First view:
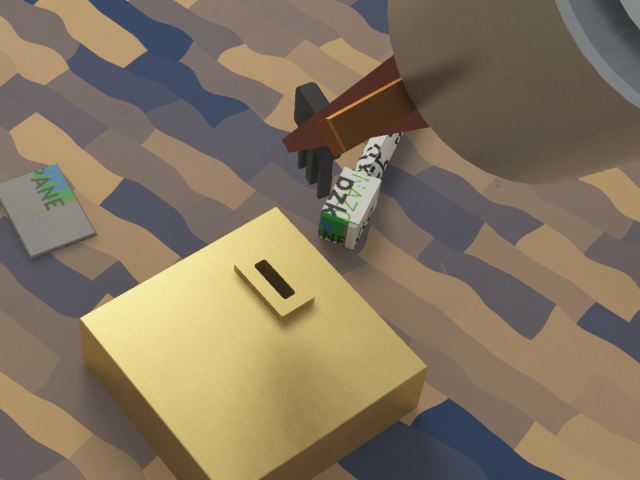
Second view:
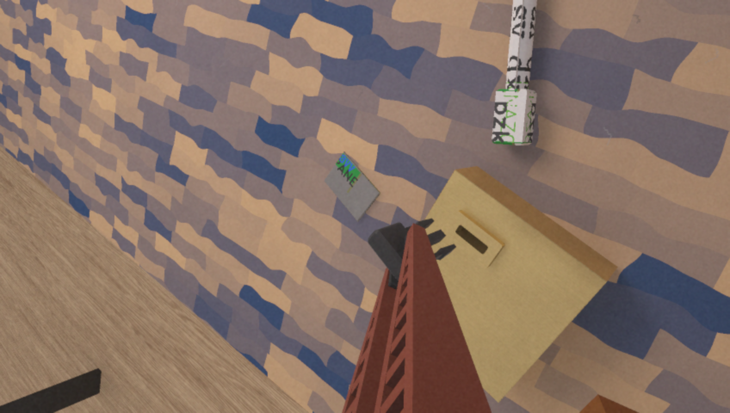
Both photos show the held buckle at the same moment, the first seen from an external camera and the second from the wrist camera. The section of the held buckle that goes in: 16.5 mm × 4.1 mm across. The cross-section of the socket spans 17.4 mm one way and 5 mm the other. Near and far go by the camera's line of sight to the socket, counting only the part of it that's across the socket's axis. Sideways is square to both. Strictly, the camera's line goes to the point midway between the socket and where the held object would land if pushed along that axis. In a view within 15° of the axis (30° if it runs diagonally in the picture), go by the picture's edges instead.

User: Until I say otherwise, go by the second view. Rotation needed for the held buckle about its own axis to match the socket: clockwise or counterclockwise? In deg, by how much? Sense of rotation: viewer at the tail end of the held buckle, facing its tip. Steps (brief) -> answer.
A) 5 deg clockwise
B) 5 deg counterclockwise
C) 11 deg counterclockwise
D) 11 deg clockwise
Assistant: Across its tip, its midline runs from [428, 221] to [453, 250]
Matched to the socket, that would run from [426, 223] to [455, 247]
So it's rolled about 11° clockwise
So: C
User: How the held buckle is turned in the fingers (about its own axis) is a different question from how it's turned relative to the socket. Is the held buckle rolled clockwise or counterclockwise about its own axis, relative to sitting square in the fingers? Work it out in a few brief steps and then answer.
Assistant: Across its tip, its midline runs from [428, 221] to [453, 250]
Square in the fingers, that would run from [426, 223] to [455, 247]
So it's rolled about 11° clockwise
So: Clockwise
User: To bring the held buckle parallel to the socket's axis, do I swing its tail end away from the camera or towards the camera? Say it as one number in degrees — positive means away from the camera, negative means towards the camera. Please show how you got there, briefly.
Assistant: Tip at [440, 235]
30 mm back along its center line: [398, 253]
If it were straight, that would be at [399, 251]
The difference has a component of 2.7 px away from the camera
At about 2.41 px/mm, that's 2.7 / 2.41 = 1.1 mm
Its tail end leans asin(1.1 / 30) = 2° that way, so its tip points towards the camera
So: -2
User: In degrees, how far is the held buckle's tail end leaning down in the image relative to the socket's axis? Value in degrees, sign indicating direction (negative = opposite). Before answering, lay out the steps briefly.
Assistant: Tip at [440, 235]
30 mm back along its center line: [398, 253]
If it were straight, that would be at [399, 251]
The difference has a component of 1.9 px down in the image
At about 2.96 px/mm, that's 1.9 / 2.96 = 0.6 mm
Its tail end leans asin(0.6 / 30) = 1° that way, so its tip points up in the image
So: 1
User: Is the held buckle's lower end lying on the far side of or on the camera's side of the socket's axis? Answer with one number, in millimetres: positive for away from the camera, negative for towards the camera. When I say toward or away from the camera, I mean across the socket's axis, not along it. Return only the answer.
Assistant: -10.5
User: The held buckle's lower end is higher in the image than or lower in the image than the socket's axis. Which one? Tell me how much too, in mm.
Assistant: 6.5 mm higher
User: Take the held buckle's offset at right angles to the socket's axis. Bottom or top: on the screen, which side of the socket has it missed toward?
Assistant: top
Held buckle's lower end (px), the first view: [313, 180]
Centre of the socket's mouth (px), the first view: [274, 279]
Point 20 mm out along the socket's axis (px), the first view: [278, 243]
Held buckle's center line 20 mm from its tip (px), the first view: [316, 140]
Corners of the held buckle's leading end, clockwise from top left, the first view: [297, 165], [308, 161], [330, 195], [318, 199]
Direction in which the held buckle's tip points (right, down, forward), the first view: [-0.06, 0.58, 0.81]
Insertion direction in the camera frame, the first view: [-0.09, 0.60, 0.79]
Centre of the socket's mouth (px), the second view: [471, 239]
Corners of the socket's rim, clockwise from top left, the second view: [459, 224], [488, 247], [483, 255], [454, 232]
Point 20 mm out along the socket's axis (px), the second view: [452, 247]
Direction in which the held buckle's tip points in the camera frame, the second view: [0.61, -0.17, 0.77]
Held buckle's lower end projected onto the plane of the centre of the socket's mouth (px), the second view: [484, 218]
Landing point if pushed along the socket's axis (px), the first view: [302, 261]
